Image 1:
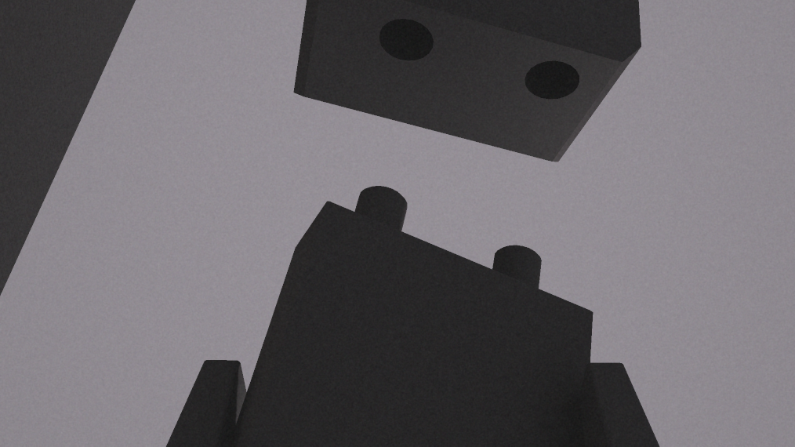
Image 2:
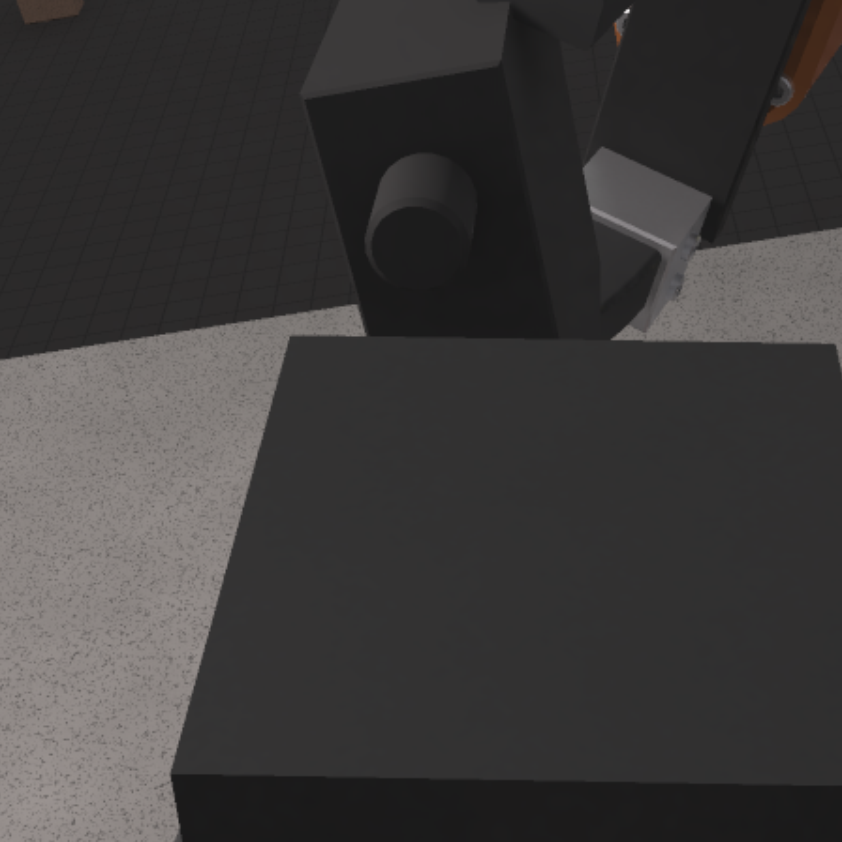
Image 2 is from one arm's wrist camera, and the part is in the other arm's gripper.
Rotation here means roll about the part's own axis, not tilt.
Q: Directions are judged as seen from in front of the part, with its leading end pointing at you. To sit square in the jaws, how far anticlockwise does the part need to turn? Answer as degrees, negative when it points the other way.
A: -25
